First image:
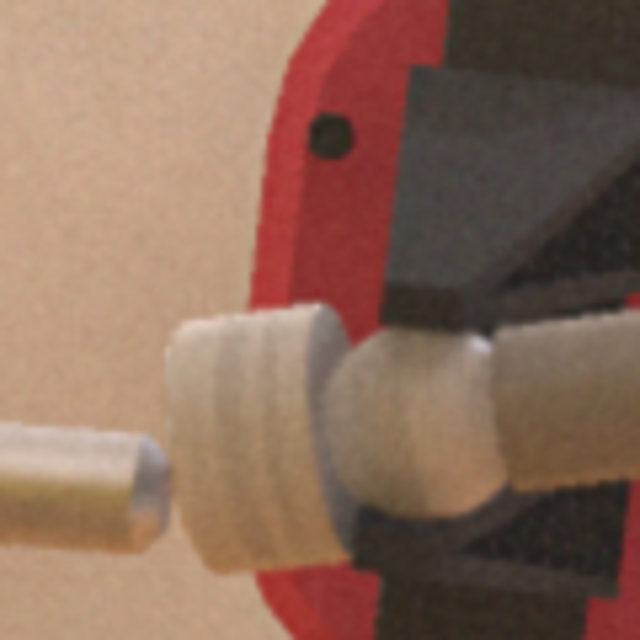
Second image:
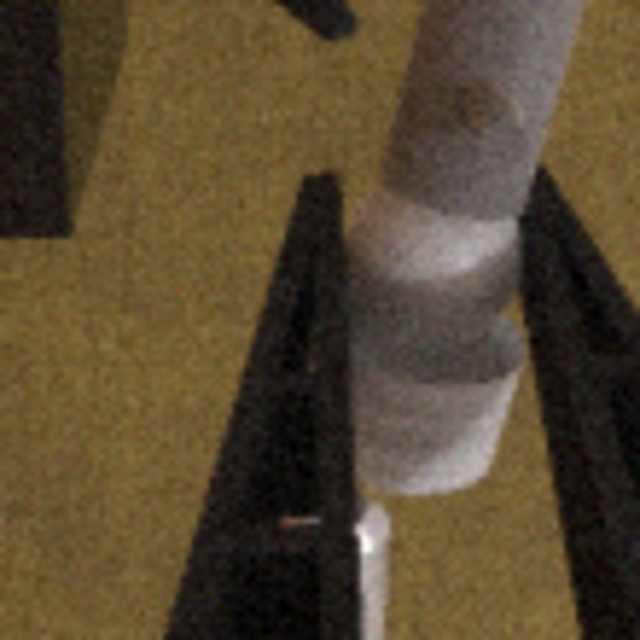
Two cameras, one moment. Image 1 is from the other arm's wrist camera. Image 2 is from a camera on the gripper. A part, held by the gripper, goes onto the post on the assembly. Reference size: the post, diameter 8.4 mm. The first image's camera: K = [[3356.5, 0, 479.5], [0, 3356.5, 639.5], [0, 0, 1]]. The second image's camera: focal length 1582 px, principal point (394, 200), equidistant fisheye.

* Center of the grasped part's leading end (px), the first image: (200, 450)
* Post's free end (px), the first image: (165, 497)
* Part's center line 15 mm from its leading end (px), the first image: (419, 422)
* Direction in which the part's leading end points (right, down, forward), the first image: [-0.97, 0.11, 0.19]
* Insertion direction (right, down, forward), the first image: [-0.99, -0.08, 0.08]
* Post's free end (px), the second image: (334, 506)
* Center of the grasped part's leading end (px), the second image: (384, 431)
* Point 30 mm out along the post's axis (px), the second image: (341, 151)
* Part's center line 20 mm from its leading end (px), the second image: (448, 198)
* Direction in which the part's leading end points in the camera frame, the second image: [-0.23, 0.89, 0.39]
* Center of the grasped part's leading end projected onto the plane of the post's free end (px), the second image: (383, 462)
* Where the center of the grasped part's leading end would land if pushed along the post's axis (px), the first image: (154, 446)
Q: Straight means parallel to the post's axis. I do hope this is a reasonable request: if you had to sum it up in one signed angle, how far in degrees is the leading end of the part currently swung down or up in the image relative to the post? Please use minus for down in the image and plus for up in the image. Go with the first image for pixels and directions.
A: -11.1°
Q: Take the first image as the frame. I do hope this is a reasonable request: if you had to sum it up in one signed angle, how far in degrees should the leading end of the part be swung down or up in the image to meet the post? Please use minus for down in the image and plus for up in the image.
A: +11.1°
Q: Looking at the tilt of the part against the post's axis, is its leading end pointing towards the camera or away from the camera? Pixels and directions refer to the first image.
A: Away
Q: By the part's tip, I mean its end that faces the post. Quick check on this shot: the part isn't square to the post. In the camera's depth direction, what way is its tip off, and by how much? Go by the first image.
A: Away from the camera, 6.2°
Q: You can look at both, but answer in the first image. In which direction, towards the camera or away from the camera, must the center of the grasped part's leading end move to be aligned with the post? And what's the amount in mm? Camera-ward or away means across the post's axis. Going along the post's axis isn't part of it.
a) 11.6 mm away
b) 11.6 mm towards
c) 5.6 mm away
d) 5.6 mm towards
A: c
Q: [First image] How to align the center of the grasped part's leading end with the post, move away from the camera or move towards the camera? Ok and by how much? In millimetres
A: 5.6 mm away
